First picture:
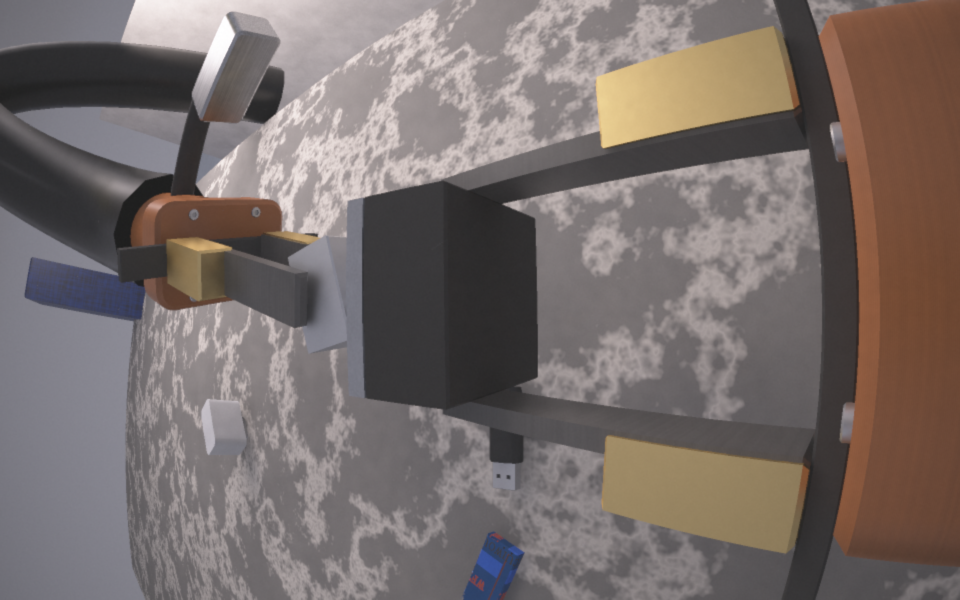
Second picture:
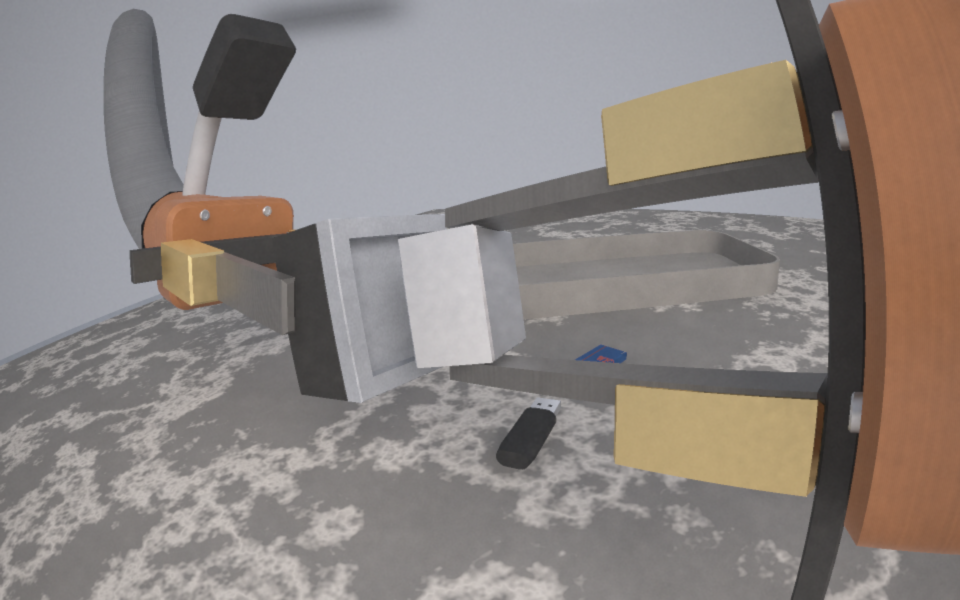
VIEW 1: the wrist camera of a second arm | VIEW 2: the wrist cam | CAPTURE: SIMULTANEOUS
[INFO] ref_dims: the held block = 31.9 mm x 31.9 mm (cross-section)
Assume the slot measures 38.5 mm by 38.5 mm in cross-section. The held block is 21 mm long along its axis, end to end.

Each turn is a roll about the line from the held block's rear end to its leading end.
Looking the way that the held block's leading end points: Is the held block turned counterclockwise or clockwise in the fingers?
counterclockwise
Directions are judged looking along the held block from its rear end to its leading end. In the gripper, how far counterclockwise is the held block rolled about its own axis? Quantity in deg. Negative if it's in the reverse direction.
5
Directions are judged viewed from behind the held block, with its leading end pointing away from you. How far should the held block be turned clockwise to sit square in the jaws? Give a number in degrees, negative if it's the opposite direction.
5
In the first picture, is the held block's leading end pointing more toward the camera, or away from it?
toward
